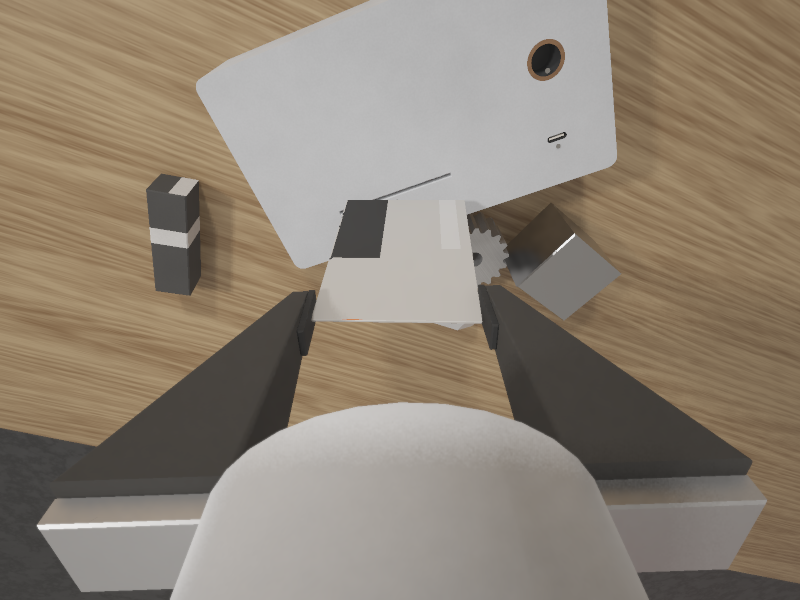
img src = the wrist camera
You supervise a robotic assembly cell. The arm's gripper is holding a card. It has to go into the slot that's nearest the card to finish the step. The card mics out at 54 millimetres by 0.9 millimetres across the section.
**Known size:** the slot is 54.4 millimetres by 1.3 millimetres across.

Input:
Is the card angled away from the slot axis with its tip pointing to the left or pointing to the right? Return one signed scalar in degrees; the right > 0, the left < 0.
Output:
5.8
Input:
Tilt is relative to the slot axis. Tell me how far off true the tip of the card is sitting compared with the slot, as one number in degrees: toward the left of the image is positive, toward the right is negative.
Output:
-5.8°
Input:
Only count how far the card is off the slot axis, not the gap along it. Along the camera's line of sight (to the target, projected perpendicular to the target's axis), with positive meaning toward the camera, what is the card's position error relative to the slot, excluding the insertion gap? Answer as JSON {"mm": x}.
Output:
{"mm": -2}
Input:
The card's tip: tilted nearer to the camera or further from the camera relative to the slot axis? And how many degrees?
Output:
nearer, 1.3°
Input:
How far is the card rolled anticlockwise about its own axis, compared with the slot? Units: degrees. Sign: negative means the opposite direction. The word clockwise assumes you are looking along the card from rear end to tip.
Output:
-17.9
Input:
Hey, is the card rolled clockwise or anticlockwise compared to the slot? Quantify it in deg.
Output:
clockwise, 17.9°
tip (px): [405, 200]
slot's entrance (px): [394, 194]
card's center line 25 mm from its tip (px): [403, 227]
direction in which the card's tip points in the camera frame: [0.04, -0.61, 0.79]
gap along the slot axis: 4 mm
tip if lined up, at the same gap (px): [394, 197]
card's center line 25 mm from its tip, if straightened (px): [409, 225]
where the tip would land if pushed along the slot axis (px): [404, 197]
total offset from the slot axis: 5 mm
